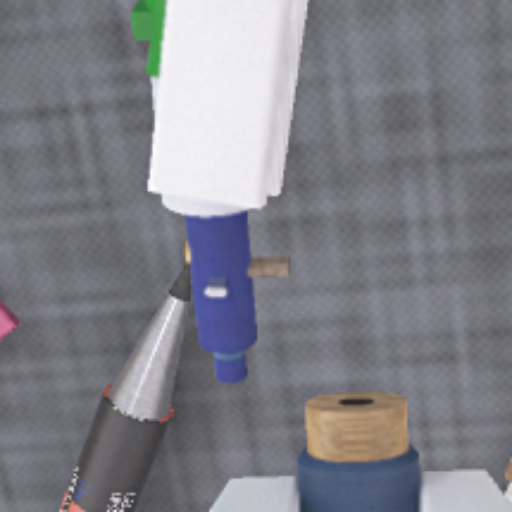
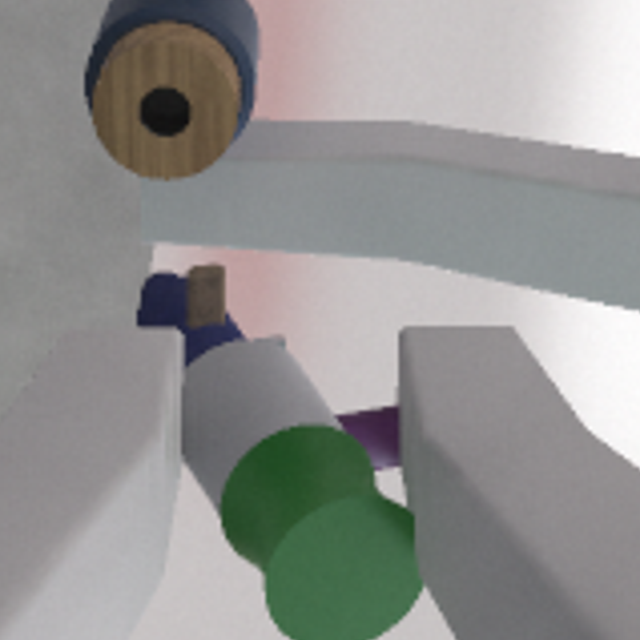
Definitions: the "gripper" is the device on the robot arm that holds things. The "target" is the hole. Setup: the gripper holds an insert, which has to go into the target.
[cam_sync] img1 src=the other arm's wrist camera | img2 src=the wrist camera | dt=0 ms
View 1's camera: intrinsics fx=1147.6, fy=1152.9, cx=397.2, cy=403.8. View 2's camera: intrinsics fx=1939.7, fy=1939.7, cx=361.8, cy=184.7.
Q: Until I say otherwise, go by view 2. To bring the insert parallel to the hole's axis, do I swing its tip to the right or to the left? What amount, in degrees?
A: 18.6° right
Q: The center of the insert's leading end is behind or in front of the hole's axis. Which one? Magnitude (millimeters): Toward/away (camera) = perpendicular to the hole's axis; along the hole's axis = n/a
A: 16.2 mm behind
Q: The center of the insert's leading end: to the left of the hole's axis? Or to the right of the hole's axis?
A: right
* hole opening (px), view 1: [356, 401]
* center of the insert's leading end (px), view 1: [231, 375]
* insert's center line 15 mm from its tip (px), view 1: [221, 272]
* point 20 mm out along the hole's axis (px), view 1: [351, 250]
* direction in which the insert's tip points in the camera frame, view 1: [0.01, 0.86, 0.52]
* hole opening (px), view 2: [164, 112]
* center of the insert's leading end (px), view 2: [161, 290]
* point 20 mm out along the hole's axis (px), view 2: [147, 190]
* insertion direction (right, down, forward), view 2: [-0.02, -0.36, 0.93]
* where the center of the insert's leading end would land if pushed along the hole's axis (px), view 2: [164, 273]
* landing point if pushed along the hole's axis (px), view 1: [233, 404]
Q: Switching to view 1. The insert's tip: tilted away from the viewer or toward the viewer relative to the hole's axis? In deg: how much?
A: 18.9° away
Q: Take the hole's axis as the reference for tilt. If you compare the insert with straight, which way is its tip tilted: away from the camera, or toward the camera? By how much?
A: Away from the camera, 18.9 degrees
